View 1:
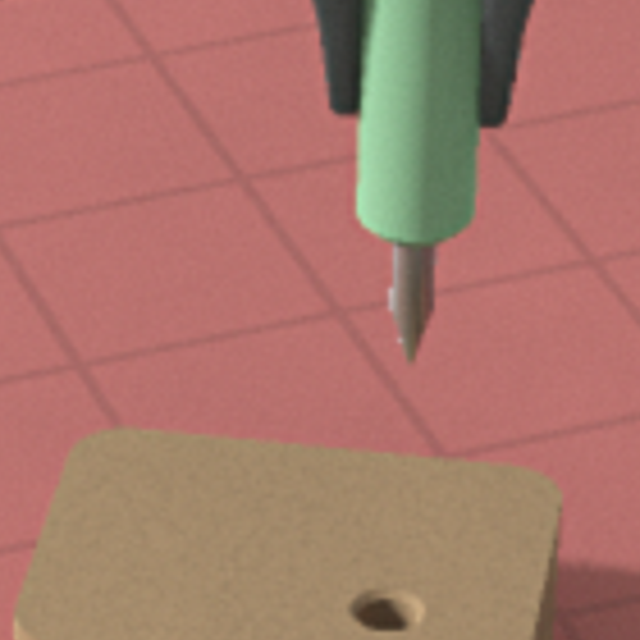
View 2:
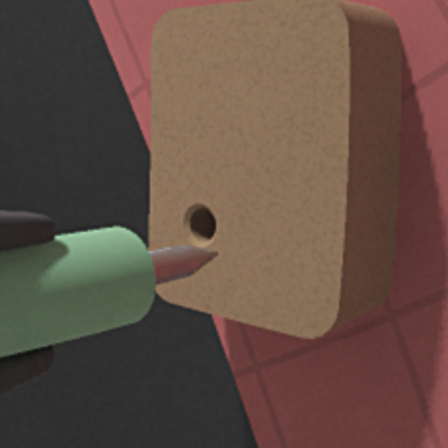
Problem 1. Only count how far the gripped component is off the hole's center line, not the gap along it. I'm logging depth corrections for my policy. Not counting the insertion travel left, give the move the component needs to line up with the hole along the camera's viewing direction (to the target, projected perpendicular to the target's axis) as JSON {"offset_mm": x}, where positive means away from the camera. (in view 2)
{"offset_mm": 19.2}

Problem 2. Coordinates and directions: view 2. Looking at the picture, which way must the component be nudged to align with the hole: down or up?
Up
